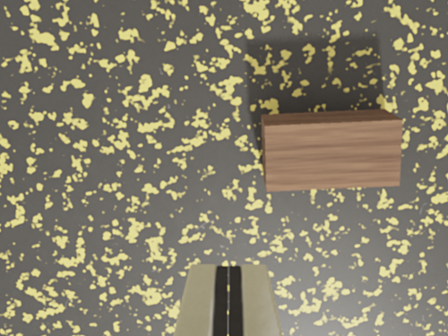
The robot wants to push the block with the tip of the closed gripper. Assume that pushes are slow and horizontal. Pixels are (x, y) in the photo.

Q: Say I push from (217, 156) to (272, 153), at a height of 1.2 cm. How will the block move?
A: It slides along with almost no turn.
